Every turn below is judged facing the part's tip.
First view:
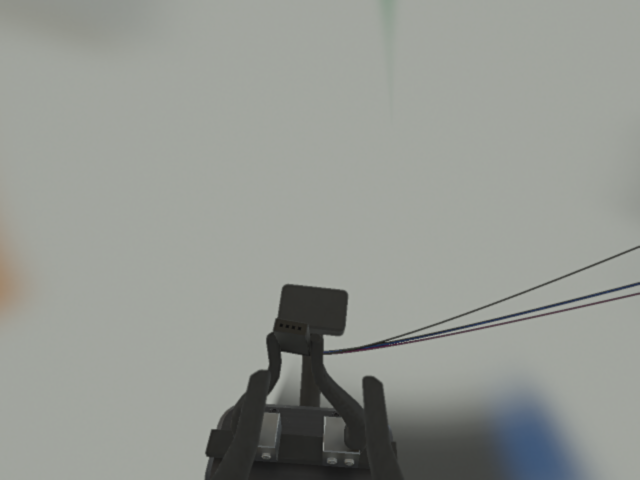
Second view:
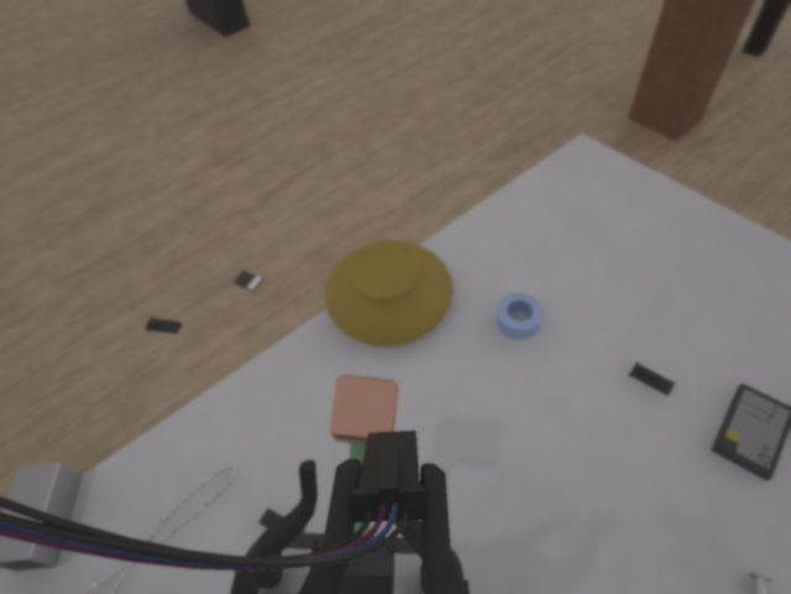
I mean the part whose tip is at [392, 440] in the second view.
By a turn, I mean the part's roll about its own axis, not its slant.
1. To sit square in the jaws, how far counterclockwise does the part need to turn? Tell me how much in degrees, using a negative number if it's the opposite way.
7
